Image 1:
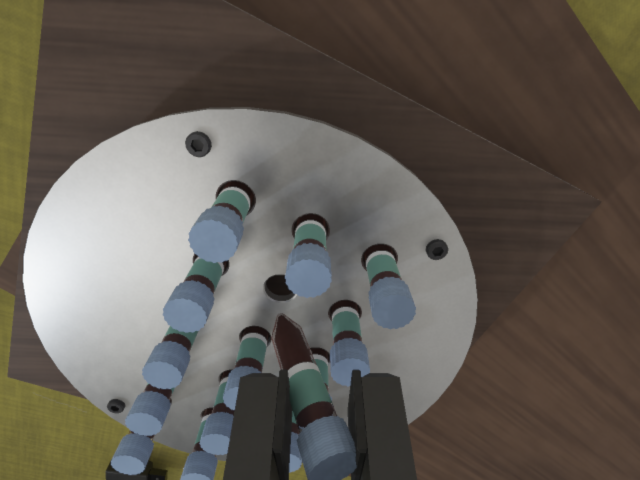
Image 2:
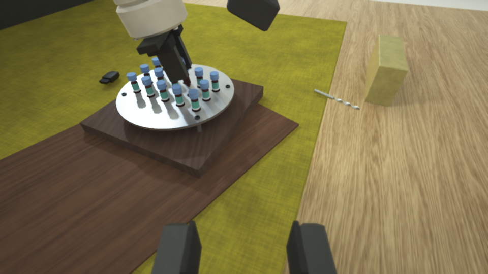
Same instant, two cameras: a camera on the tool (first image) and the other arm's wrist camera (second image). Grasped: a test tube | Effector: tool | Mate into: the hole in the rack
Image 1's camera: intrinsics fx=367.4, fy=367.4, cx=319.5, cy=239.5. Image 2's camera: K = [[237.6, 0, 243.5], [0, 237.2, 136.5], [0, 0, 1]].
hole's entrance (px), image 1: (280, 288)
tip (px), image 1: (280, 315)
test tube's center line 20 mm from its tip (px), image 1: (300, 373)
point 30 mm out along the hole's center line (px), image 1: (268, 365)
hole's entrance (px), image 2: (191, 94)
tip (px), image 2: (189, 86)
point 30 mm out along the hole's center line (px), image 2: (187, 72)
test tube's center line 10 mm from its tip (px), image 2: (187, 80)
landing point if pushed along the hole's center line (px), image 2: (190, 95)
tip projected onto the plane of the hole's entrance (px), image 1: (284, 289)
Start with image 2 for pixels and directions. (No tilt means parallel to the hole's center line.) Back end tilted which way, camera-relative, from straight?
Toward the camera.
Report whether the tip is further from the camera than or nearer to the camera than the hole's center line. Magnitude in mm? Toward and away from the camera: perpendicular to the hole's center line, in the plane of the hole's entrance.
1 mm nearer
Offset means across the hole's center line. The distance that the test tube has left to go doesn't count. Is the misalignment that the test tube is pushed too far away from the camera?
No
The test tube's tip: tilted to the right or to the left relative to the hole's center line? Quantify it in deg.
8 degrees right
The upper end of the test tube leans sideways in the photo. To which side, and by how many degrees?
Left, 8°
